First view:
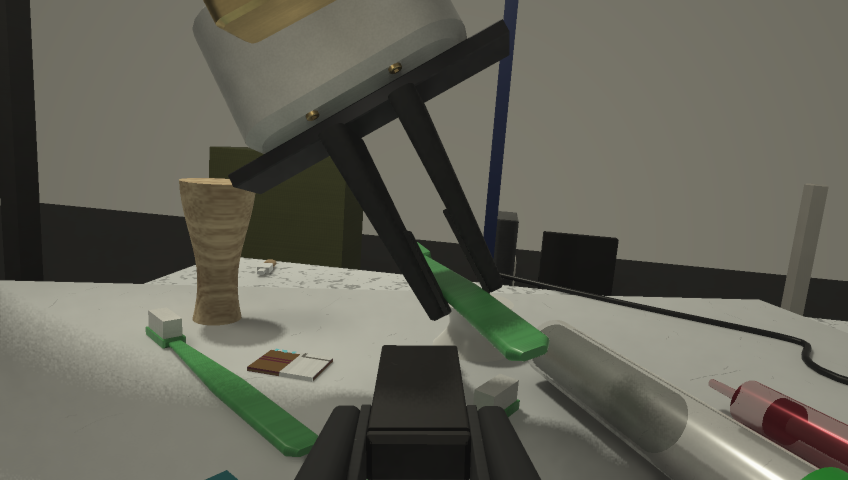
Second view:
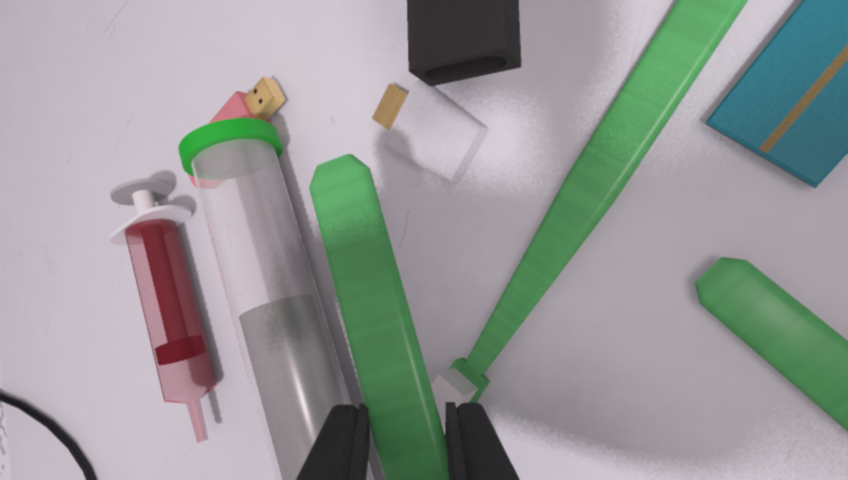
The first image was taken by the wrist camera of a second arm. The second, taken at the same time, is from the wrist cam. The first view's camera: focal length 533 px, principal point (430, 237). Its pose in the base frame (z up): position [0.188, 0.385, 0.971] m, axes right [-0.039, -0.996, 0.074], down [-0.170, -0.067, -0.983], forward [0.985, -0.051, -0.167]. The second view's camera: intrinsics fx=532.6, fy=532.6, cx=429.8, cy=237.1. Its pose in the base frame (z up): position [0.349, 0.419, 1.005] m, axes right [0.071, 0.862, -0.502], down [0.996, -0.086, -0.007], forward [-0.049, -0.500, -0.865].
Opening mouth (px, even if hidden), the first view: (419, 362)
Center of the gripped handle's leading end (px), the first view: (534, 353)
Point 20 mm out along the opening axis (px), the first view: (419, 331)
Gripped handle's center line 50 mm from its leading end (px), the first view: (470, 300)
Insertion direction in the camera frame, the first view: [0.02, 0.22, -0.98]
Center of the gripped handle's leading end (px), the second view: (334, 161)
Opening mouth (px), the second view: (464, 68)
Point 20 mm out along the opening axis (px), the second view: (468, 177)
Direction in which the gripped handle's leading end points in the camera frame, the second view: [-0.28, -0.95, 0.17]
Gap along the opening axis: 12 mm
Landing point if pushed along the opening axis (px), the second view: (333, 103)
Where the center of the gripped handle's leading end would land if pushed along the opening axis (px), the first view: (544, 374)

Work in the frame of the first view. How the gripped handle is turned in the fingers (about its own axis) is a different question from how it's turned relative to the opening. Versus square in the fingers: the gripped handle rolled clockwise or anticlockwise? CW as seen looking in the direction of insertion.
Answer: Anticlockwise

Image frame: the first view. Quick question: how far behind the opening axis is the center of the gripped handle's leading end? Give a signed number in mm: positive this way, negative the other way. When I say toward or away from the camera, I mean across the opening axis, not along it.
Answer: +11

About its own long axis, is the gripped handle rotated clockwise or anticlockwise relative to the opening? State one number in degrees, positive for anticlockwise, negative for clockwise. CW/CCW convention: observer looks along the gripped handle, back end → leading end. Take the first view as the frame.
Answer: -13
